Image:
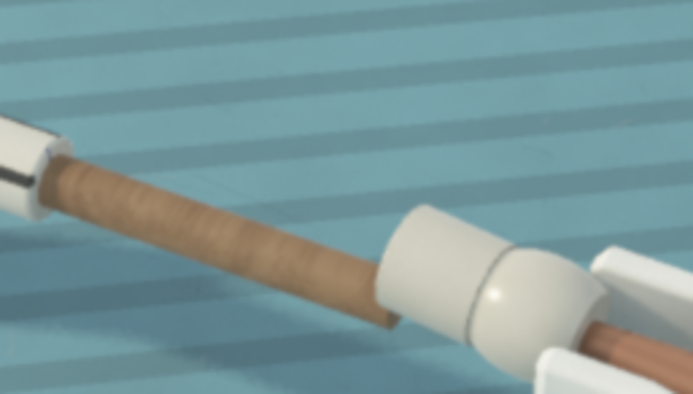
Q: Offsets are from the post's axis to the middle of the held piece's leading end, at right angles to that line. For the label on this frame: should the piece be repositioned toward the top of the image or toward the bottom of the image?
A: Bottom
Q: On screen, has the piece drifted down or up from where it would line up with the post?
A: Up
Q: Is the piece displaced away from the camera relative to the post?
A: No
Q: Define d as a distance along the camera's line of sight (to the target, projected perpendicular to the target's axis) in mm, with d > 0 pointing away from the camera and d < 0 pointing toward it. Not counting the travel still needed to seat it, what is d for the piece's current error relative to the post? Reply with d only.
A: -10.7
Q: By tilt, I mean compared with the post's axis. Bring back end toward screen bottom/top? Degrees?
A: Toward screen top, 5.2°
